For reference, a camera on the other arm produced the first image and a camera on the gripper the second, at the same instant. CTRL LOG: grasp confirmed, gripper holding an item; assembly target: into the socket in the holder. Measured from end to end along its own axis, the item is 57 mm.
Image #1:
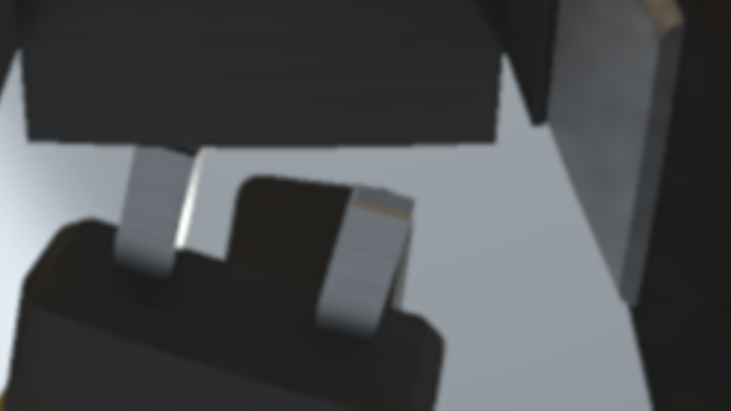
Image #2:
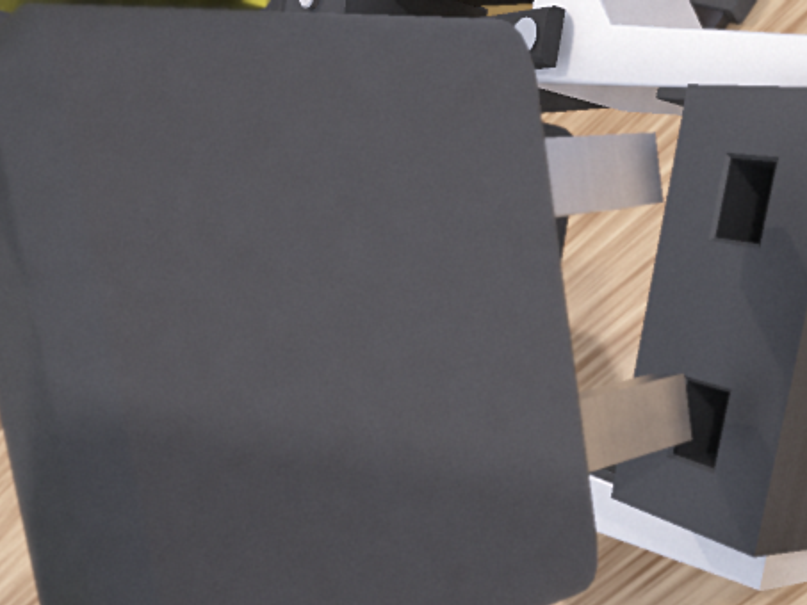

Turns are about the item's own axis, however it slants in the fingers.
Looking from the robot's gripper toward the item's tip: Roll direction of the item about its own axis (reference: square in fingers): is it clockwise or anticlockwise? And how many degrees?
Clockwise, 1°
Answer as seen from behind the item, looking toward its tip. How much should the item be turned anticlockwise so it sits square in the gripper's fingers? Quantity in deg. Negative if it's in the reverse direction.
1
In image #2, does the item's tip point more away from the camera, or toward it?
Away
